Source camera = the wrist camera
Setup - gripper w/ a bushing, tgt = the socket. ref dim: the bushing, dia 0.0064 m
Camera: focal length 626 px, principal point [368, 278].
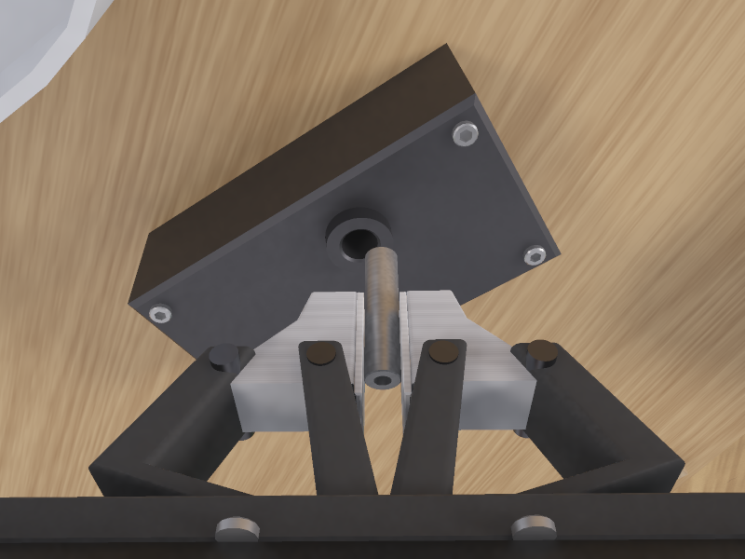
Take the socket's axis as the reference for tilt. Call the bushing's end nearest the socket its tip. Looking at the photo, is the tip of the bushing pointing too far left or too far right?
It's pointing too far right.
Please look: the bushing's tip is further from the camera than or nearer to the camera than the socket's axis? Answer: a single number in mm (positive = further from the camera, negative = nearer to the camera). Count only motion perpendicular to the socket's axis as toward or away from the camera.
-3.8
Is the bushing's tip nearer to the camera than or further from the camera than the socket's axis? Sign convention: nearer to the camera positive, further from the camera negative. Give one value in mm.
3.8
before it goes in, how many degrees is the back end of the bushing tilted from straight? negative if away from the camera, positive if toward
-10°
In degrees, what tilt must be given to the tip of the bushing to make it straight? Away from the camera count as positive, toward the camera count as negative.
+10°
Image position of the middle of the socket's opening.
[360, 246]
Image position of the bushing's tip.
[381, 257]
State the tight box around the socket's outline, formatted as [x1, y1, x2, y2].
[341, 231, 378, 260]
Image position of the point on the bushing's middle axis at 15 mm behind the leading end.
[381, 318]
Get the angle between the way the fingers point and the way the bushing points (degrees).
9
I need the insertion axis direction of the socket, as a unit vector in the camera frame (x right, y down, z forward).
[-0.10, -0.63, 0.77]
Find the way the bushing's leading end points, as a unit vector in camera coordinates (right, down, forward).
[0.00, -0.76, 0.65]
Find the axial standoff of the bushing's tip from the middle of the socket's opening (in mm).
10.3
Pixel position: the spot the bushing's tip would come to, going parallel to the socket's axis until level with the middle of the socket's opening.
[375, 228]
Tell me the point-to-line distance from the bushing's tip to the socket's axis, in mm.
5.5
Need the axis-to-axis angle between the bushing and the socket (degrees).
12
